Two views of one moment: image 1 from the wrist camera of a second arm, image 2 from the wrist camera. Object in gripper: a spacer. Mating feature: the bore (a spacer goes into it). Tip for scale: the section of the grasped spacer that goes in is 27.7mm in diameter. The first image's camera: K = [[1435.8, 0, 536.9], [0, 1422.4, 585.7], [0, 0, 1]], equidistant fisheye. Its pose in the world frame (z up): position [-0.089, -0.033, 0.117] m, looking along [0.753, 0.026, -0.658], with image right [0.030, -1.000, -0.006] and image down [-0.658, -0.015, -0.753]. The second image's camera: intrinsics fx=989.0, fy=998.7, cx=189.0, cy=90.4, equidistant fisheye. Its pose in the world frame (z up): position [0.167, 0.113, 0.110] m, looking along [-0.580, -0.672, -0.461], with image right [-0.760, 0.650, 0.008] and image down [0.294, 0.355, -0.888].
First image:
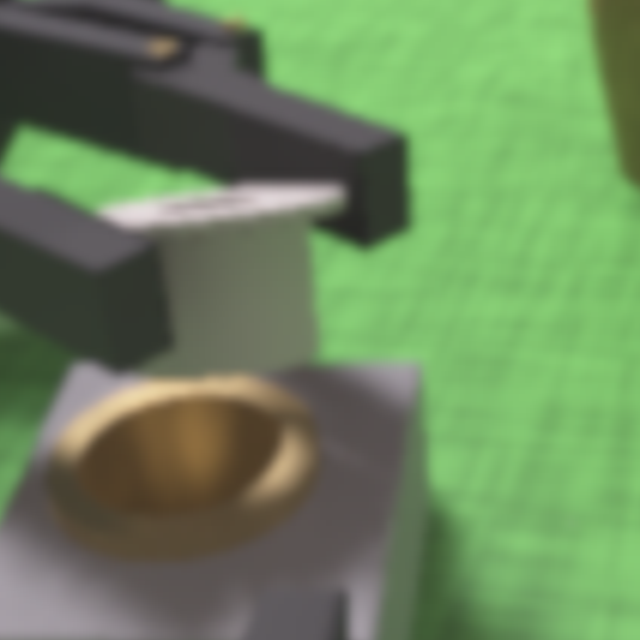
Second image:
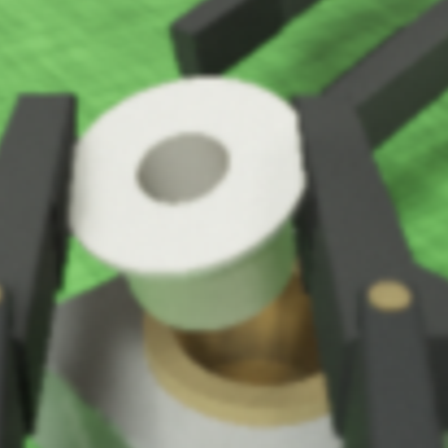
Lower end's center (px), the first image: (224, 358)
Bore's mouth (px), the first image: (179, 450)
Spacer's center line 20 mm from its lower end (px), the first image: (209, 219)
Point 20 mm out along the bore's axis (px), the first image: (157, 332)
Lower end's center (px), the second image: (211, 258)
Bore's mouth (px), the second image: (262, 323)
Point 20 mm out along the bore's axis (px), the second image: (268, 226)
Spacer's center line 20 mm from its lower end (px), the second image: (185, 177)
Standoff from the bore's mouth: 12 mm
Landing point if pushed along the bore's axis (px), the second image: (210, 315)
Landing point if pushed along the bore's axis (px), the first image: (235, 429)

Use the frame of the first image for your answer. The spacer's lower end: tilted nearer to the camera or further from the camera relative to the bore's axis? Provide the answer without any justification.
Nearer

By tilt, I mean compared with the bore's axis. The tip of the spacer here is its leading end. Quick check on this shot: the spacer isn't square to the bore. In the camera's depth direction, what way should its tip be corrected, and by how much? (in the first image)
Away from the camera, 20°

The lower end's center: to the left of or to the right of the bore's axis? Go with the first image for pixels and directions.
Right

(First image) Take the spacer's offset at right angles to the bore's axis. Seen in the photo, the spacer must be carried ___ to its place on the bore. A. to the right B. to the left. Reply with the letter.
B

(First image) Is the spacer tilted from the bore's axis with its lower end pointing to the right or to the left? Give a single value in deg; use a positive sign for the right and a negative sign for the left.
-3

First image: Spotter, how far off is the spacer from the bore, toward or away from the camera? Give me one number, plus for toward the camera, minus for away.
-3 mm

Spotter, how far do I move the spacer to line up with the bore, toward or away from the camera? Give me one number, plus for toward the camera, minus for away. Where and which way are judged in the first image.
+3 mm
